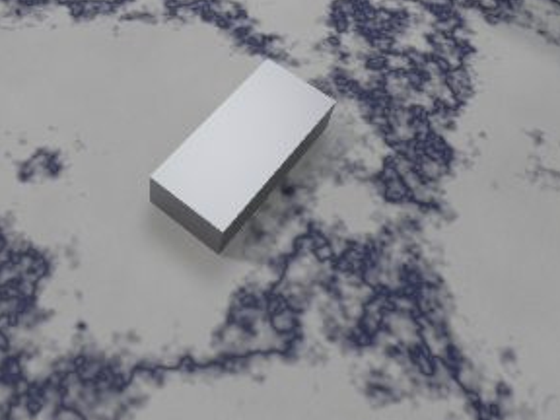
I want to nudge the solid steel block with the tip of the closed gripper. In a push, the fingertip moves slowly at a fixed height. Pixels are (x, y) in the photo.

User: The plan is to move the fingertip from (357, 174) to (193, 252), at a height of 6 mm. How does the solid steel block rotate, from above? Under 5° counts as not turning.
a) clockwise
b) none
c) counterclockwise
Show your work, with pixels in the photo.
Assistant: In the photo, it goes mostly left.
The center of mass is at (244, 150).
The push's line passes below the center of mass.
Pushing left, below the center of mass, turns it clockwise.
Answer: a
